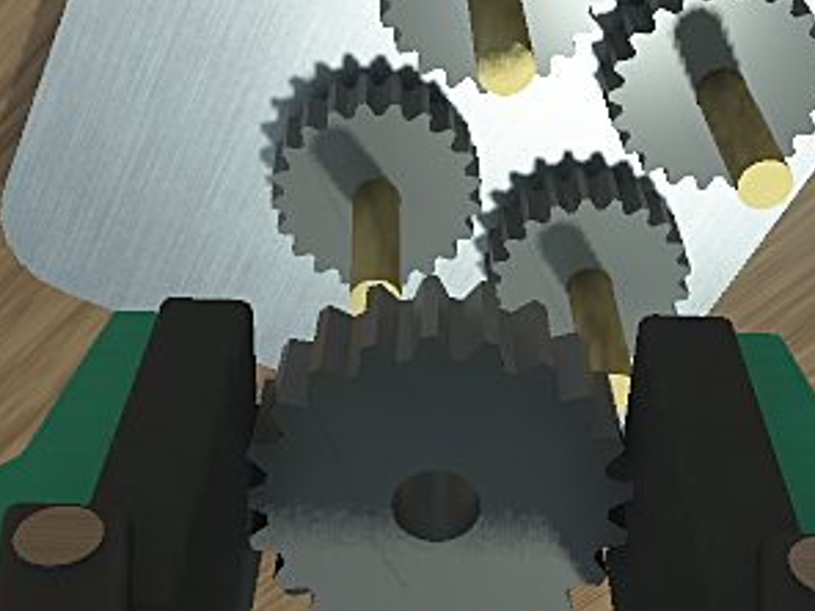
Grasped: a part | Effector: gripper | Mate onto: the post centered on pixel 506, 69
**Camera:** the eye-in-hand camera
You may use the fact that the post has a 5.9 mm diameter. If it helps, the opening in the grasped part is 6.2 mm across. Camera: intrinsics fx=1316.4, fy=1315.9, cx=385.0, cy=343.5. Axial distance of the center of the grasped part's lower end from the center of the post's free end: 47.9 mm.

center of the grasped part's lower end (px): (437, 437)
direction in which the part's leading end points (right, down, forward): [0.04, -0.50, 0.87]
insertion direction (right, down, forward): [0.00, -0.59, 0.81]
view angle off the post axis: 25°
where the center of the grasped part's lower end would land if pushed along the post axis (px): (422, 139)

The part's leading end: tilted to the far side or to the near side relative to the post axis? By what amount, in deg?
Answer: 6° to the far side

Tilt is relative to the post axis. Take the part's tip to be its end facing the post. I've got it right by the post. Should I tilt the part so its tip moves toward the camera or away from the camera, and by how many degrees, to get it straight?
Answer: Tip toward the camera, 6°

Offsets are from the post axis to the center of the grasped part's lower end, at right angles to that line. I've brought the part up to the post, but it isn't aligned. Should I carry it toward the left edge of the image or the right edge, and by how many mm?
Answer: The right edge, 9 mm

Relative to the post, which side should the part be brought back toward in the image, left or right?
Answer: Right

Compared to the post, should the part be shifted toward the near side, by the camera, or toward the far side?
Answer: Toward the near side, 7 mm.

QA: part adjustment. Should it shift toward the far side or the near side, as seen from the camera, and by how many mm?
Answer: Near side, 7 mm
